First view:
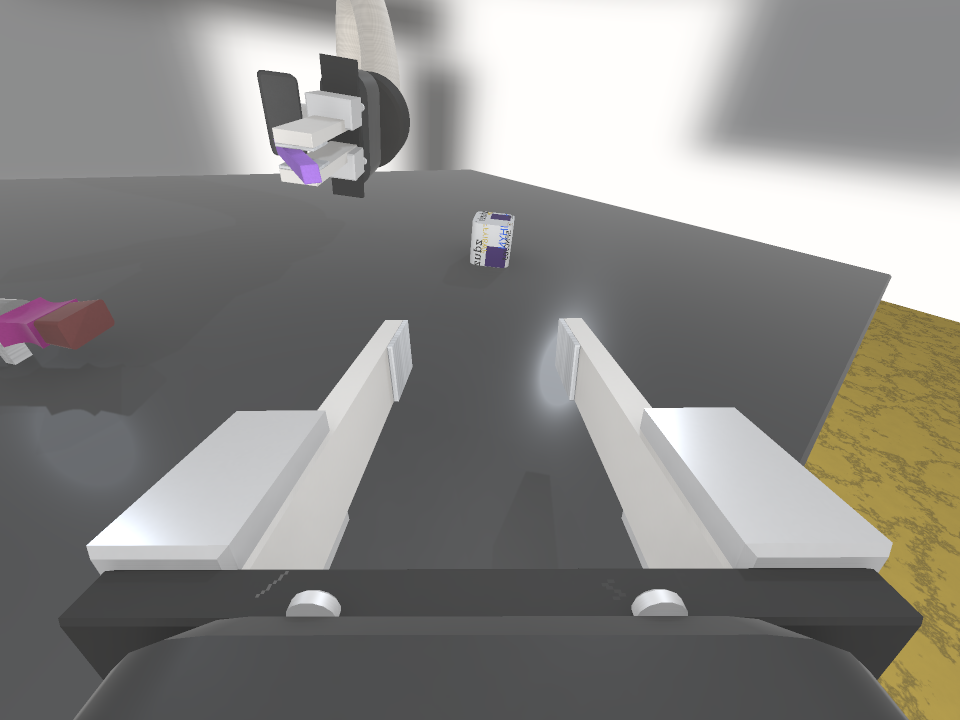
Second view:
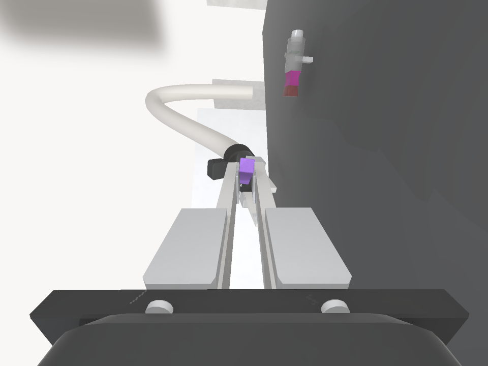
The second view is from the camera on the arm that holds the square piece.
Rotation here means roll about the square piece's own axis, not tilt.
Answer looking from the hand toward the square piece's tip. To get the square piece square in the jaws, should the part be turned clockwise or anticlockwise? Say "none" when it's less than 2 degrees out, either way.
anticlockwise
